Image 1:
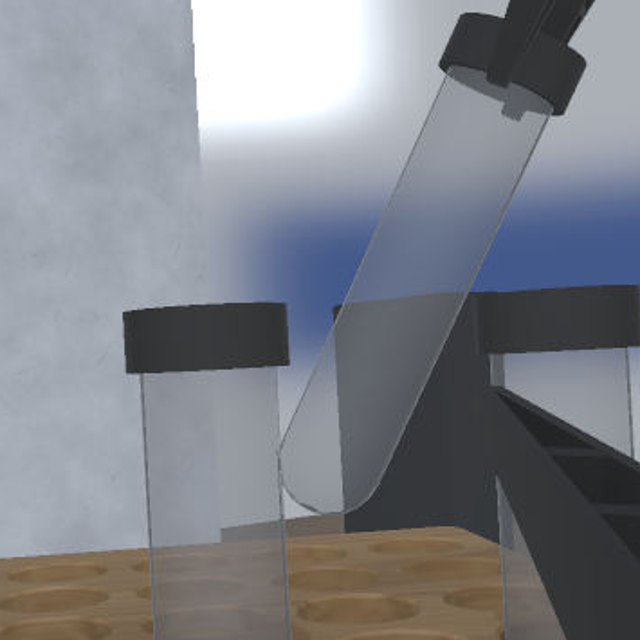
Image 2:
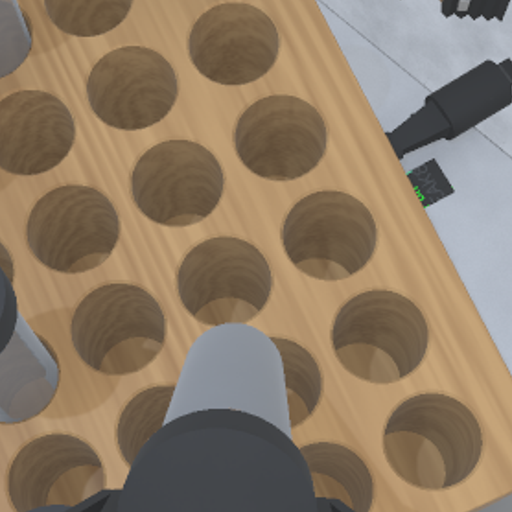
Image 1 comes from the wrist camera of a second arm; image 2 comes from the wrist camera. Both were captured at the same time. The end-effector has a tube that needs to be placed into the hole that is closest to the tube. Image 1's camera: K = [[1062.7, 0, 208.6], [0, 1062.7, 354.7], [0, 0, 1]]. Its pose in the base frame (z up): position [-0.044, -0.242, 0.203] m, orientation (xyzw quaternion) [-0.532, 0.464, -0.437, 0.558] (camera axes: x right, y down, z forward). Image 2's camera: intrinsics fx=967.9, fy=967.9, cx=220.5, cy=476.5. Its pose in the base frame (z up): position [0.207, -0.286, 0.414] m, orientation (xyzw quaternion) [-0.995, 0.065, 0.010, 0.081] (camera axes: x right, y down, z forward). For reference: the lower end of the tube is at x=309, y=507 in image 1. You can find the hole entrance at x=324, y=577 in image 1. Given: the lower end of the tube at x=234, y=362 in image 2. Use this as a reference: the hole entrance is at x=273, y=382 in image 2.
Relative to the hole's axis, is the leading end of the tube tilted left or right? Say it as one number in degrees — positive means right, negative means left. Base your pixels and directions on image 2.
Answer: 1
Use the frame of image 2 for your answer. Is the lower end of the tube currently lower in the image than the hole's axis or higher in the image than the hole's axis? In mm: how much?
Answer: Higher, 0.5 mm
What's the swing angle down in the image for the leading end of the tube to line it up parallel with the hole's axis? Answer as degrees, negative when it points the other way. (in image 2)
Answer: 28
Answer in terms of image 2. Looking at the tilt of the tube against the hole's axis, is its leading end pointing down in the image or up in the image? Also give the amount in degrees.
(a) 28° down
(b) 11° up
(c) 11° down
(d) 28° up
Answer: d
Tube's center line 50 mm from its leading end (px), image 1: x=395, y=318
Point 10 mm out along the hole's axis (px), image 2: x=274, y=373
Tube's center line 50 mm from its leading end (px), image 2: x=229, y=410
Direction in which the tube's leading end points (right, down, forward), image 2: [0.04, -0.32, 0.95]
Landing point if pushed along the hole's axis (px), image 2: x=235, y=381
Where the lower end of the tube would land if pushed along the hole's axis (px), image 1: x=313, y=586
